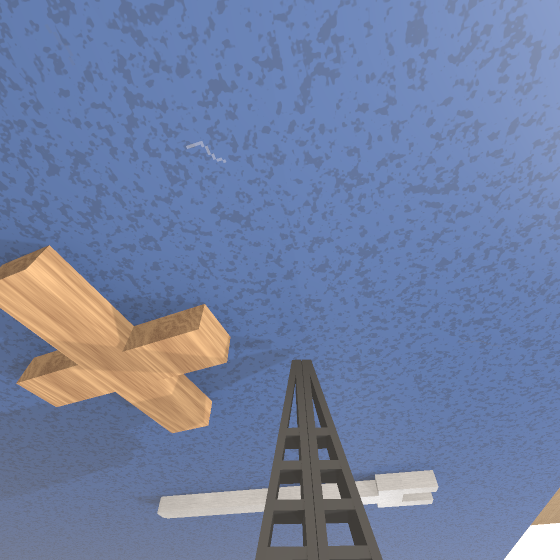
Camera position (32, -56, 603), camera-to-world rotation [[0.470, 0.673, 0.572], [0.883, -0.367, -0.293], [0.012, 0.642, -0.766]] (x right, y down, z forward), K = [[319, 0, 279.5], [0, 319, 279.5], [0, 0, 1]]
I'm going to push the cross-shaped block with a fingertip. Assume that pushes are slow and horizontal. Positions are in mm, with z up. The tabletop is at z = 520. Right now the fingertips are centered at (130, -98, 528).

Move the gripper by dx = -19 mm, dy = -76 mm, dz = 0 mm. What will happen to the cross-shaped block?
It slides, and turns clockwise by about 30° (seen from above).
